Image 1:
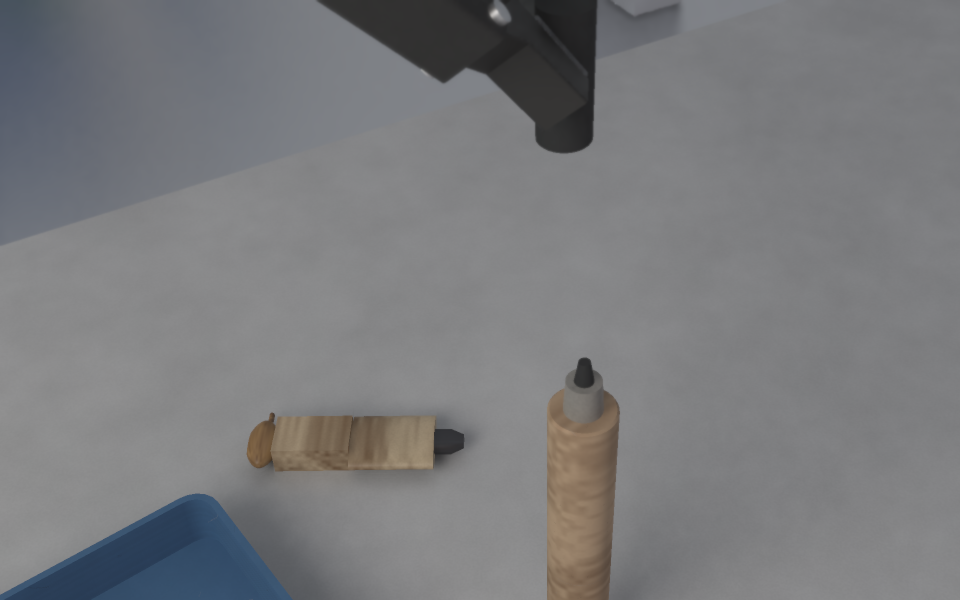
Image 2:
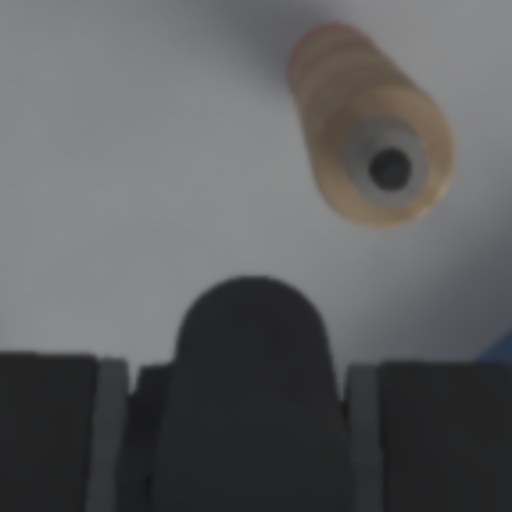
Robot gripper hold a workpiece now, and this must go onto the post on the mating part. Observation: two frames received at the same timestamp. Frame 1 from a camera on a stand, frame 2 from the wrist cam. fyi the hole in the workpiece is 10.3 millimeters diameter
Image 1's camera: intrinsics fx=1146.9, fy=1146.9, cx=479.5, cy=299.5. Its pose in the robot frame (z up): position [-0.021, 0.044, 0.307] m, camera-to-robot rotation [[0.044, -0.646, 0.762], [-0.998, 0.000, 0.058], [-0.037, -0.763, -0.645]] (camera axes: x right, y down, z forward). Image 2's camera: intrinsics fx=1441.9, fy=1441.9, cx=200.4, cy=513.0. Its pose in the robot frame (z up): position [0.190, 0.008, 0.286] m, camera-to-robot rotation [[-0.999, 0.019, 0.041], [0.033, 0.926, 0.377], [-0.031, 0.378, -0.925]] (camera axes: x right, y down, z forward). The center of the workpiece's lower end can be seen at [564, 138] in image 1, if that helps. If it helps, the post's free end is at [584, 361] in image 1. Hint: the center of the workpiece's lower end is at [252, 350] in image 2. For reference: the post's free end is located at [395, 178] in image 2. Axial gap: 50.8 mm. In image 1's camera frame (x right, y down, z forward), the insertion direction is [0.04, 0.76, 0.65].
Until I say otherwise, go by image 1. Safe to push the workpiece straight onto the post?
No. Move the workpiece 0.0056 m to the right and 0.0160 m toward the viewer. Then slide it straight on.
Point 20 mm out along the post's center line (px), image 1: [586, 296]
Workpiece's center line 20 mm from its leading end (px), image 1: [565, 54]
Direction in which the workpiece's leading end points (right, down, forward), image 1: [0.04, 0.76, 0.65]
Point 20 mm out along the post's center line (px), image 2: [414, 211]
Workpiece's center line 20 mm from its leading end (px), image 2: [253, 430]
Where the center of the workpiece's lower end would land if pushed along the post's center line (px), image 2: [251, 227]
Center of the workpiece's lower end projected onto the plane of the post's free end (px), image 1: [562, 316]
